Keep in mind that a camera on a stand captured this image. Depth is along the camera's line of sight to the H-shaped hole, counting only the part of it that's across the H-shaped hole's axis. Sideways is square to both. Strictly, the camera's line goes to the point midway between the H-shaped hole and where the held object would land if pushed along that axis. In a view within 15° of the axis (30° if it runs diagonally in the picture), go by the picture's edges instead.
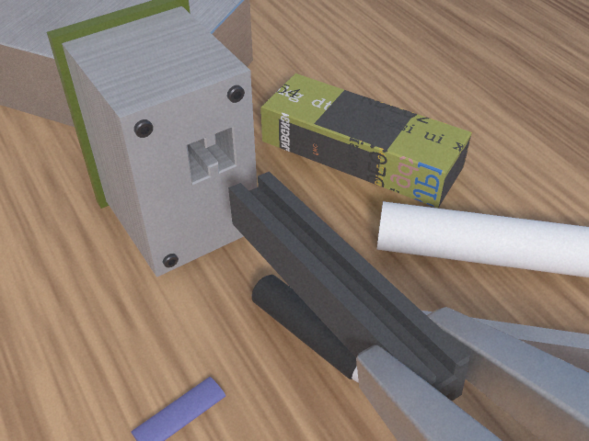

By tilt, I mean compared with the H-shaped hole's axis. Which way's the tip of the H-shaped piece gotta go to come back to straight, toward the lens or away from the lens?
Toward
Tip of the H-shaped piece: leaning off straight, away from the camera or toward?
Away
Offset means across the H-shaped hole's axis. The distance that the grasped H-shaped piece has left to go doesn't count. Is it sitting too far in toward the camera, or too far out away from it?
Too far out away from it
